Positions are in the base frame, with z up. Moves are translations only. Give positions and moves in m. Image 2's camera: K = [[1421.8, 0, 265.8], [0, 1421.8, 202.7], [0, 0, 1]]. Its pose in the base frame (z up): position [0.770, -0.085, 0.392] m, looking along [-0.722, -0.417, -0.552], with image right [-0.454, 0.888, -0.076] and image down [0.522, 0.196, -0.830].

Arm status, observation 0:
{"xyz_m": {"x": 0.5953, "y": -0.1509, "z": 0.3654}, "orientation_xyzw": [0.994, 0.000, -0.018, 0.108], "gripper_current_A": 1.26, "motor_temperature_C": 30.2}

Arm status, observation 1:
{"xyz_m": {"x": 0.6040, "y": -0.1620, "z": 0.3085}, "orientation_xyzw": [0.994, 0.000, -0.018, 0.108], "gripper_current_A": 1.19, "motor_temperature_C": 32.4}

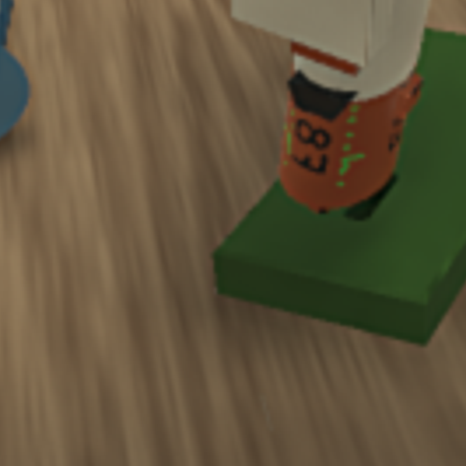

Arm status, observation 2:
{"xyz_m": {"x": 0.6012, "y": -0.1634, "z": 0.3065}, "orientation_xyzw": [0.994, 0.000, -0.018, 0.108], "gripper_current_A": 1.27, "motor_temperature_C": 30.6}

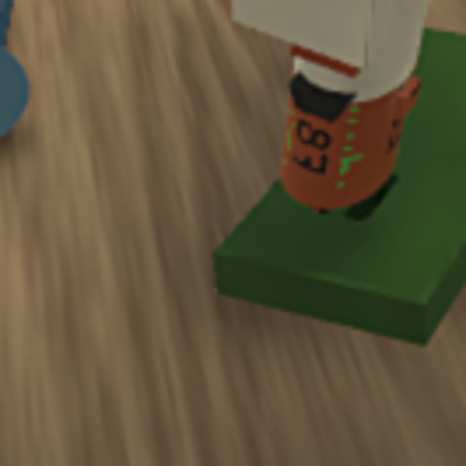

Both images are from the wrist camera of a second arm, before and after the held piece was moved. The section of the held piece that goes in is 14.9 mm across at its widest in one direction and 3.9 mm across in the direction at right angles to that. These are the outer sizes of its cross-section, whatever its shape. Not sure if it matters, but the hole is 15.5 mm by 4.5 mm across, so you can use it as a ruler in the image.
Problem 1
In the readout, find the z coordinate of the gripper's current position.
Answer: 0.3065 m
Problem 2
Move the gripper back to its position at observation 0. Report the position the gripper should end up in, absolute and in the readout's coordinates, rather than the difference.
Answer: {"x": 0.5953, "y": -0.1509, "z": 0.3654}
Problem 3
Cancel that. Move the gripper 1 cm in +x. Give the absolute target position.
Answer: {"x": 0.6112, "y": -0.1634, "z": 0.3065}
